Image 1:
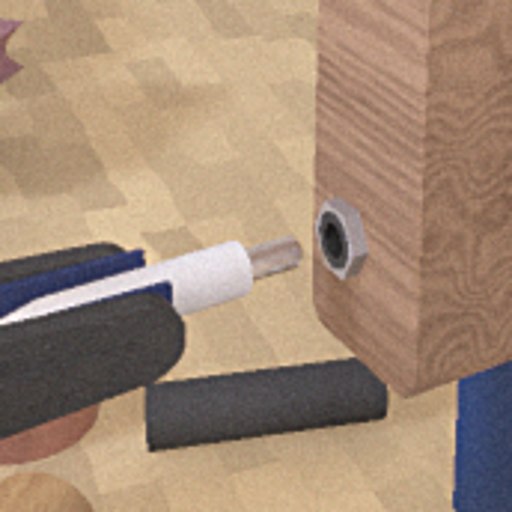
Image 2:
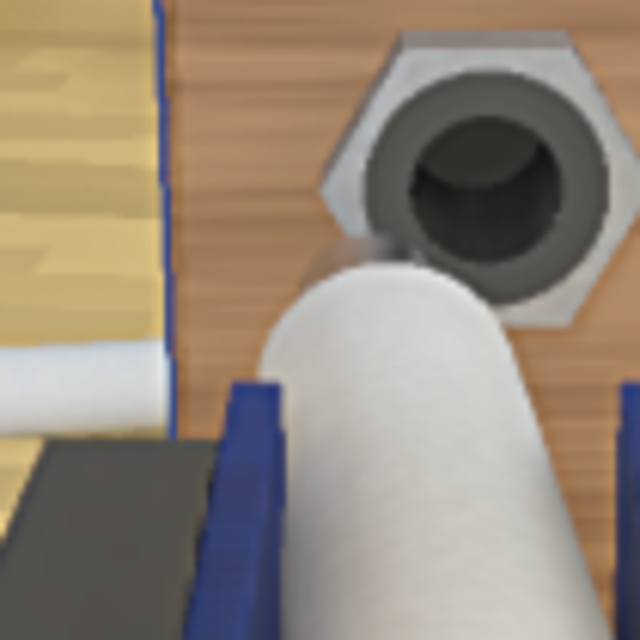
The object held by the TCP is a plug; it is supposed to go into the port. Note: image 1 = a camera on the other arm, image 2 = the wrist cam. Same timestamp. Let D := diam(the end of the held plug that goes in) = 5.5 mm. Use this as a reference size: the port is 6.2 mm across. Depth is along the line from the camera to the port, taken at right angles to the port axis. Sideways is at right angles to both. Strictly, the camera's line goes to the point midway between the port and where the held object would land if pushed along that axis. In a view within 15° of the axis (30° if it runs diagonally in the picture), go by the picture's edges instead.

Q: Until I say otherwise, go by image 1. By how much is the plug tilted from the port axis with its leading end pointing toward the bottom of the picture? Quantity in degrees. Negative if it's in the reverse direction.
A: -0.8
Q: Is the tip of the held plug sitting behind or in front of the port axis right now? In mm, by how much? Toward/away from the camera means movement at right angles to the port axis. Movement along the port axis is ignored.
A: 6 mm behind
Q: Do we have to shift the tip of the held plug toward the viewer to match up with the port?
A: Yes
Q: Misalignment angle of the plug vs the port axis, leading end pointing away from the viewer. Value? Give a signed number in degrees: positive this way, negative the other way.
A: 3.1
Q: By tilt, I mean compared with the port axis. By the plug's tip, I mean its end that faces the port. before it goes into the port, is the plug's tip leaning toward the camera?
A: no
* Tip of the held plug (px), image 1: x=296, y=250
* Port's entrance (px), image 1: x=333, y=240
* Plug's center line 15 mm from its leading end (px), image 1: x=216, y=275
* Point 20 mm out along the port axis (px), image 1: x=224, y=272
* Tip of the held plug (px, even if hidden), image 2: x=366, y=295
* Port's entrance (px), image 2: x=486, y=190
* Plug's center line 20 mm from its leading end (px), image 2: x=406, y=478
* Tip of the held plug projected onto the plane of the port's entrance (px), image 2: x=364, y=260
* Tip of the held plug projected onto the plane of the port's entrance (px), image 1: x=319, y=243
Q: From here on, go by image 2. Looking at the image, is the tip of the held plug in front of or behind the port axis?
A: Behind
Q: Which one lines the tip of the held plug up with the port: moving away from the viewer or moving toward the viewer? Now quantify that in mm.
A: 2 mm toward
